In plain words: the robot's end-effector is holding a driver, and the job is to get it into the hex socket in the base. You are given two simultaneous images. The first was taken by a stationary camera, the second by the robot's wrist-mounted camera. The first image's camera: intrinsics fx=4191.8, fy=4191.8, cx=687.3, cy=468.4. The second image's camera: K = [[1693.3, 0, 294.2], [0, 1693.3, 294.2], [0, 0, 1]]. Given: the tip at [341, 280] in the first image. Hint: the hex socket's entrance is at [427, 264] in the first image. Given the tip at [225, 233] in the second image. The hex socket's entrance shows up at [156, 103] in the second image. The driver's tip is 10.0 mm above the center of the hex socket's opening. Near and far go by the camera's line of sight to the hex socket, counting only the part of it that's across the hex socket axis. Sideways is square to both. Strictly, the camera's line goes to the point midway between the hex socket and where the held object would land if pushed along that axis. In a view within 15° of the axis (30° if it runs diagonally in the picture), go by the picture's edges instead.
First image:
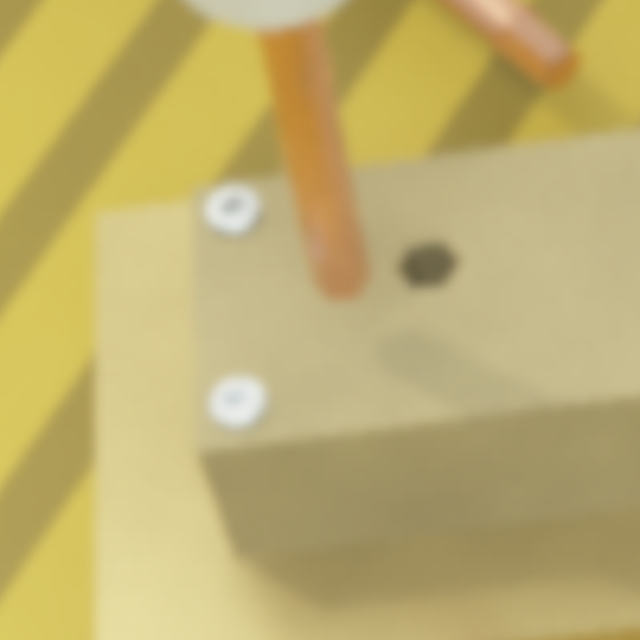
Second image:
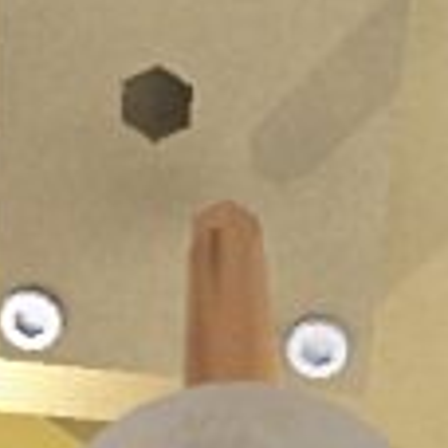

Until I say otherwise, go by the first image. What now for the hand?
Tilt the driver's tail end 2° to the left and 6° away from the viewer, pivoting on its tip. Move the driver 0.011 m to the right and 0.007 m away from the viewer. Then guide it straight in.
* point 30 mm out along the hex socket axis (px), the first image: [388, 111]
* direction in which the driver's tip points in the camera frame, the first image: [0.04, 0.49, 0.87]
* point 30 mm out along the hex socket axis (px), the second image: [109, 195]
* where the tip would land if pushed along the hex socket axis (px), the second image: [234, 201]
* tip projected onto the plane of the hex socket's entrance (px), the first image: [355, 329]
